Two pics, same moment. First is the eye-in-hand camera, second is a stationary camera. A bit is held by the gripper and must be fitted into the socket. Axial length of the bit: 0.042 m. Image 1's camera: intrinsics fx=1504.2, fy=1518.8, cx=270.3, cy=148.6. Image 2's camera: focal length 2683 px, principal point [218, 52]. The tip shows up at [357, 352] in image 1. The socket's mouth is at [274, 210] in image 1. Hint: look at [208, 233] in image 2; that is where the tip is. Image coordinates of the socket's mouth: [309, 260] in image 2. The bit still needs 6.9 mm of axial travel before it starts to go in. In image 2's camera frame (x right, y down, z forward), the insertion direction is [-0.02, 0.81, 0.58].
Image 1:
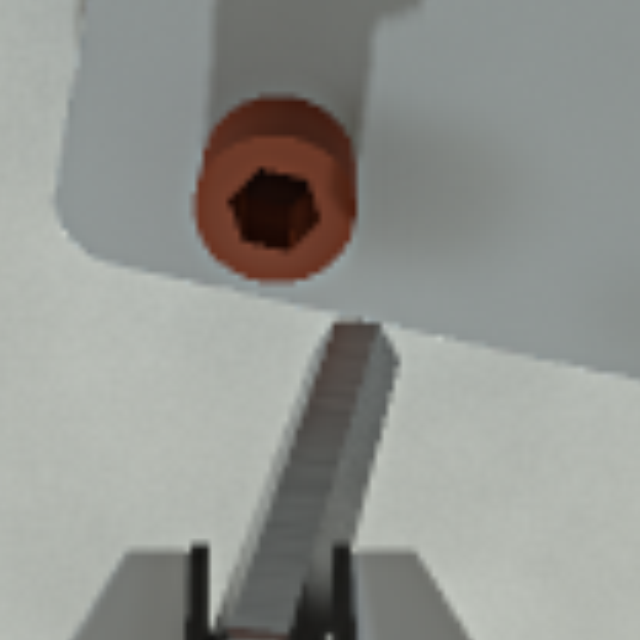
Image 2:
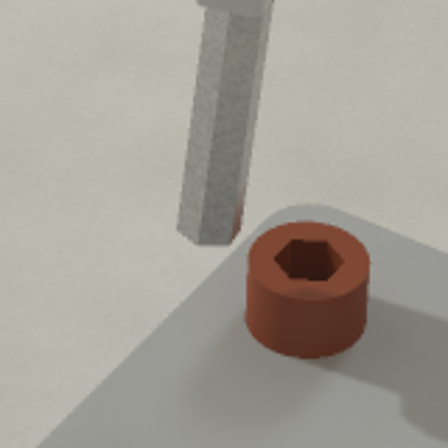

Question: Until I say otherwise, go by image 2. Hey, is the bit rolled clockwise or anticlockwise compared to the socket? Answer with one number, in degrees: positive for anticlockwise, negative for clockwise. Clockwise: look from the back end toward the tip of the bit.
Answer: +13
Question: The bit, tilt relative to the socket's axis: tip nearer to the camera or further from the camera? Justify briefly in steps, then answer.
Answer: If it were straight, the bit would be seen about 50° from end-on
It's seen about 58° from end-on
Its back end leans 58 - 50 = 8° further from the camera, so its tip points nearer to the camera
=> Nearer
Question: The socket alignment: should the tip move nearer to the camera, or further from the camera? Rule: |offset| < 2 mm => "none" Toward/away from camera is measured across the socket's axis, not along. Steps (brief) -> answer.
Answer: Image 2: tip at [208, 233], socket at [309, 260]
Image 1: tip at [357, 352], socket at [274, 210]
Let g be the gap along the axis, d the offset away from image 2's camera, and s the offset to the right in image 2
s ≈ -12.0 mm
In image 2 it looks 2.4 mm out along the axis: 0.76 g + 0.64 d + 0.02 s = 2.4
In image 1 it looks 8.4 mm across the axis (right is positive): -0.92 d - 0.38 s = 8.4
Solving: g = 7.0 mm, d = -4.2 mm
=> Further
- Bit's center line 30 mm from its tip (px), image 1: [293, 560]
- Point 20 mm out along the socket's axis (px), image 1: [263, 326]
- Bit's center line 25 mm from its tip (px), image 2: [234, 45]
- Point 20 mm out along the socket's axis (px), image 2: [316, 126]
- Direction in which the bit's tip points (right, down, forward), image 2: [-0.12, 0.88, 0.47]
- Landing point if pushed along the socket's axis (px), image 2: [206, 278]
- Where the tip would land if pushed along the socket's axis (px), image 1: [356, 312]
